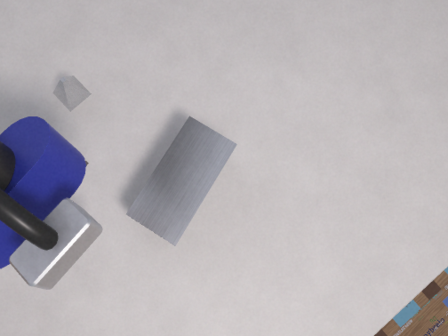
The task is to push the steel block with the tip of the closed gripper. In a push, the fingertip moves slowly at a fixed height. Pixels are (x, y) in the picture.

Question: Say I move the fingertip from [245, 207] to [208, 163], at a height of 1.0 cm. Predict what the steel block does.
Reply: It slides, and turns counterclockwise by about 40° (seen from above).
